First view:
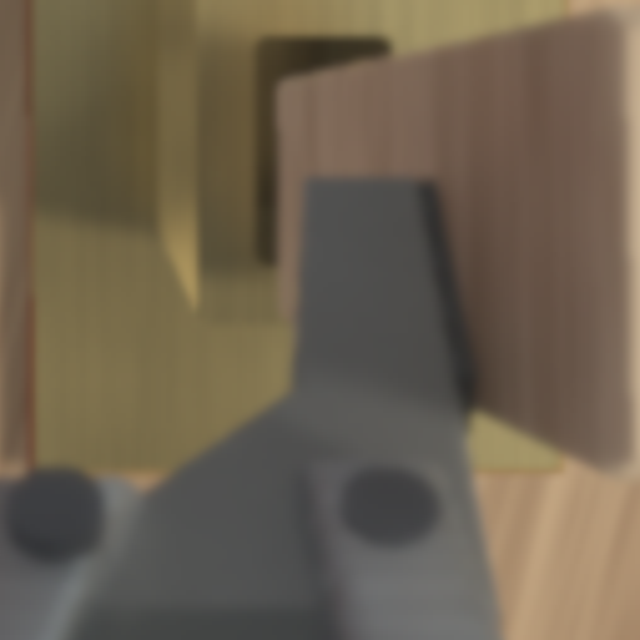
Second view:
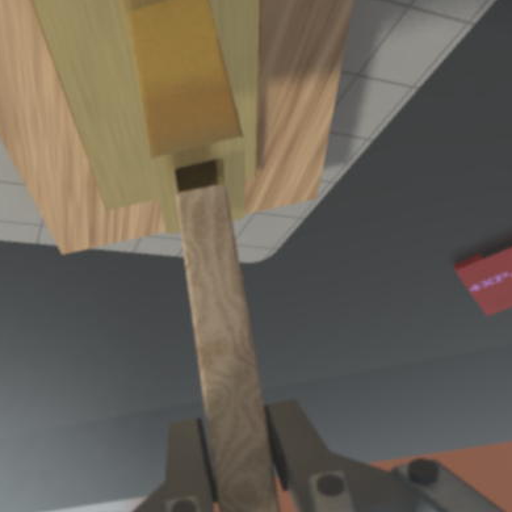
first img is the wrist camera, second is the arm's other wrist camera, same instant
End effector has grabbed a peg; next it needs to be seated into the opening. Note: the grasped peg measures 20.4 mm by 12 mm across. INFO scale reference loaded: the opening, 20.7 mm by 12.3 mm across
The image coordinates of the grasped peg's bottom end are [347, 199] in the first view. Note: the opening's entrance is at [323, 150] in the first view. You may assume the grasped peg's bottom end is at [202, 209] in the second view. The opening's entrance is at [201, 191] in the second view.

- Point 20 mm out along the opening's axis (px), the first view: [358, 175]
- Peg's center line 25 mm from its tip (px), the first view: [411, 206]
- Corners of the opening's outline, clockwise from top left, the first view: [255, 34], [392, 34], [391, 265], [254, 266]
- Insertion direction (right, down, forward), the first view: [-0.03, -0.06, 1.00]
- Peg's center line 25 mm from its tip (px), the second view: [216, 299]
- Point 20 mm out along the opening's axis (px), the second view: [214, 253]
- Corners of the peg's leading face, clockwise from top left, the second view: [179, 192], [221, 183], [223, 224], [186, 231]
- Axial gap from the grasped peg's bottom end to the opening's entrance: 9 mm
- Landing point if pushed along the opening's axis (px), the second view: [197, 183]
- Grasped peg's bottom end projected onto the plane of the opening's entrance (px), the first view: [332, 187]

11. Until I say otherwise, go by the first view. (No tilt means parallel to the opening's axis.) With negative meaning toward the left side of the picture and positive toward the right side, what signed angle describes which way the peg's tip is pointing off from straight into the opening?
-2°

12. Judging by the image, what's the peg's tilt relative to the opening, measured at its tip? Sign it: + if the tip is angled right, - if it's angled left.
-2°

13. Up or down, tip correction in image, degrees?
Up 6°

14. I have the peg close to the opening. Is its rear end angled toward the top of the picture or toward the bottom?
Top

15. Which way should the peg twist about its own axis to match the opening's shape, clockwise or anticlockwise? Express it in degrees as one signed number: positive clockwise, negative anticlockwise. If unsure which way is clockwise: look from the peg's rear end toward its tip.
0

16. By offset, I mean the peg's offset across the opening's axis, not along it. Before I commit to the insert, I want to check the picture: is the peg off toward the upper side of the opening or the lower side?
It's off toward the lower side in the picture.

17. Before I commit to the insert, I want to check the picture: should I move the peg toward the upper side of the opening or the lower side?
Move it toward the upper side in the picture.

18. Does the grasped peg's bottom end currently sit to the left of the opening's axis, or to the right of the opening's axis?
Right

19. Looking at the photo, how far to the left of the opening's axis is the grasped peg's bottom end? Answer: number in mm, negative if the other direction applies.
-1
